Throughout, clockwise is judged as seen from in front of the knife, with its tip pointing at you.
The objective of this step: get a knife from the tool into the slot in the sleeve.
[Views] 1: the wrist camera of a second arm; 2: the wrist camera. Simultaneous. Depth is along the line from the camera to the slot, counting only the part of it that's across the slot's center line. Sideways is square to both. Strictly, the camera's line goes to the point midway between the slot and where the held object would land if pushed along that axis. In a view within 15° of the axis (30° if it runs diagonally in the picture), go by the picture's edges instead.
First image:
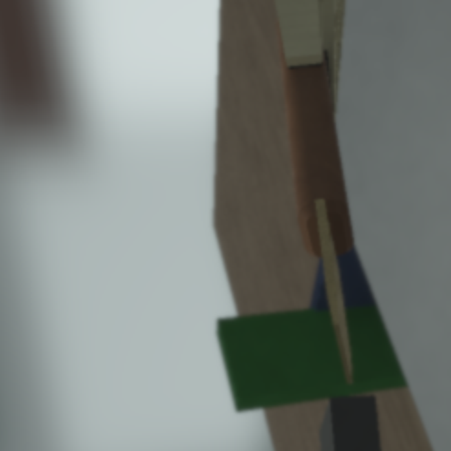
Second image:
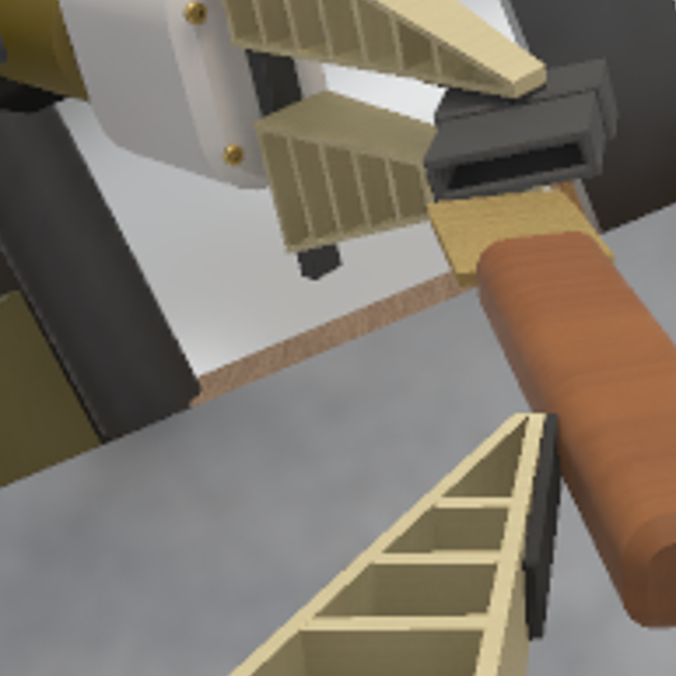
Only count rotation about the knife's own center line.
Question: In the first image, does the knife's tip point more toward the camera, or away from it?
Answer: toward
